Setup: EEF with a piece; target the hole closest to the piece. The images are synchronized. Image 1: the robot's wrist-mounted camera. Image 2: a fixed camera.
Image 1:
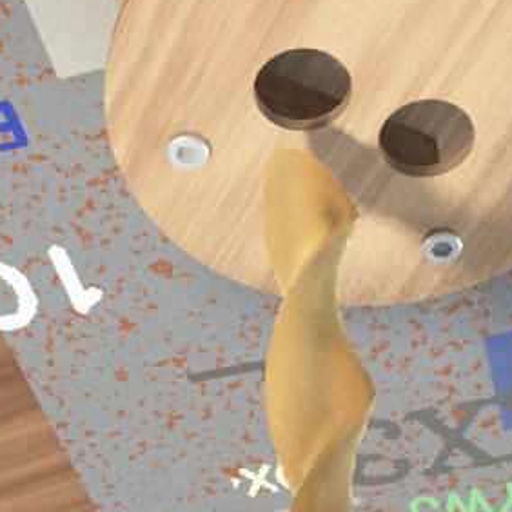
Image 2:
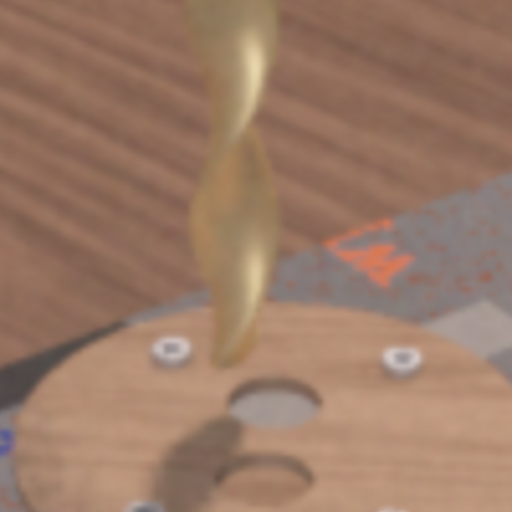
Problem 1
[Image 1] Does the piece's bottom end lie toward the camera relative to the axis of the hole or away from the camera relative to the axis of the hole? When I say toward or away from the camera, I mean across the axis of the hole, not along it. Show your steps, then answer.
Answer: Image 1: leading end at (309, 176), hole at (302, 90)
Image 2: leading end at (234, 347), hole at (274, 402)
Let g be the gap along the axis, d the offset away from image 1's camera, and s the offset to the right in image 1
s ≈ 0.2 mm
In image 1 it looks 8.4 mm out along the axis: 0.56 g + 0.83 d = 8.4
In image 2 it looks 5.6 mm out along the axis: 0.83 g - 0.24 d - 0.5 s = 5.6
Solving: g = 8.2 mm, d = 4.6 mm
Answer: Away
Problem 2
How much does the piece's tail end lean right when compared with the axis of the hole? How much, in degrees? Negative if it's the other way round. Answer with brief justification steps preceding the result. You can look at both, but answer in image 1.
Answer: Leading end at (309, 176)
30 mm back along its center line: (320, 396)
If it were straight, that would be at (320, 396)
The difference has a component of 0.0 px right
At about 11.94 px/mm, that's 0.0 / 11.94 = 0.0 mm
Its tail end leans asin(0.0 / 30) = 0° that way
Answer: 0
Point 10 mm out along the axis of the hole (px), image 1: (305, 150)
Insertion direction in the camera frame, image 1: [0.00, -0.68, 0.73]
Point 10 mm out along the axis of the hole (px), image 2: (274, 321)
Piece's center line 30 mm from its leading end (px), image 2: (232, 89)
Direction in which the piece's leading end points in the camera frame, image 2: [-0.05, 0.80, 0.60]
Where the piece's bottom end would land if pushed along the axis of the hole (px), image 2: (234, 413)
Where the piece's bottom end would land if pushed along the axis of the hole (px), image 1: (306, 127)
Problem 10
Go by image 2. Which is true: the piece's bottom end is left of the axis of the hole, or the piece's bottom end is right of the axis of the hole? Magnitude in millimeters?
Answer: Left, 4.1 mm
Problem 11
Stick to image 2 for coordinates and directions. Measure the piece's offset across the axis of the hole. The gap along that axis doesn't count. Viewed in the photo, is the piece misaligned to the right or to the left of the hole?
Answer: Left
